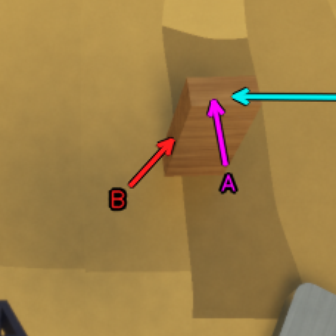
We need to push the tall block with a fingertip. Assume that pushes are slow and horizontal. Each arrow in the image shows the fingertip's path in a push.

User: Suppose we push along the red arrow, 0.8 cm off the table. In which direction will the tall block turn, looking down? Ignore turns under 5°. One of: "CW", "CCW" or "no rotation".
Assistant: CW
